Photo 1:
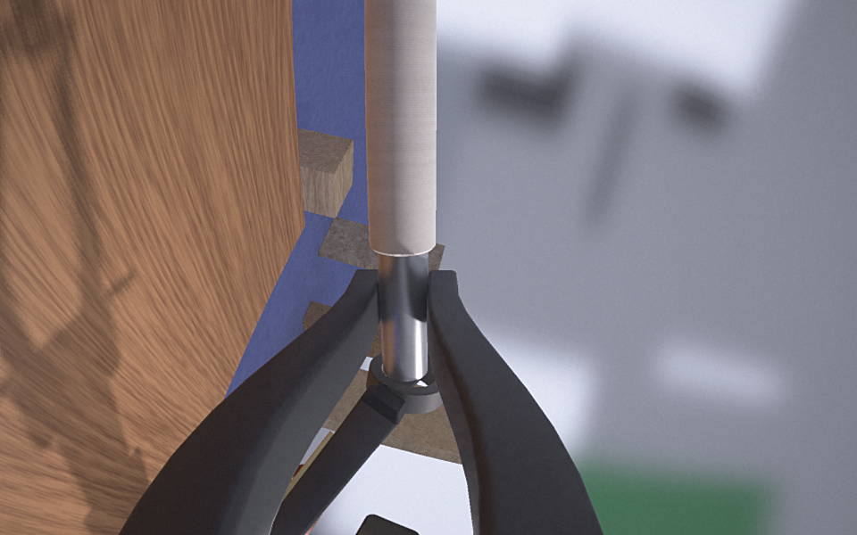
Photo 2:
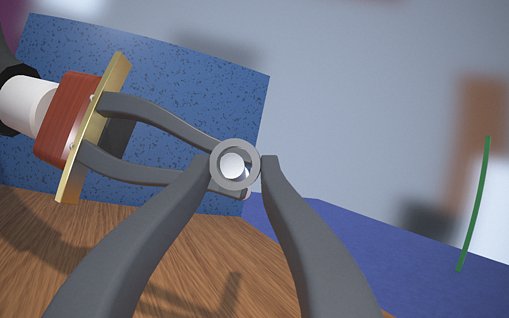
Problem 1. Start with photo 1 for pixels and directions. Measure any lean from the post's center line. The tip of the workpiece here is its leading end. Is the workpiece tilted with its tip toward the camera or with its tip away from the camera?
It's tilted 2.2° with its tip away from the camera.

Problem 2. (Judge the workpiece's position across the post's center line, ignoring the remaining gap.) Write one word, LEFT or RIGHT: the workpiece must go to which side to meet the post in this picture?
LEFT

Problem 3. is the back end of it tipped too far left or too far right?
left

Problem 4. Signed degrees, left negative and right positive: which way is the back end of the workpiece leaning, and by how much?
-12.0°

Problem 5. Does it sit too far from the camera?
Yes.

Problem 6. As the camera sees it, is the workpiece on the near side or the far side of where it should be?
the far side

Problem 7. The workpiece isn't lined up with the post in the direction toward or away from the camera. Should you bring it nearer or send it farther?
Nearer
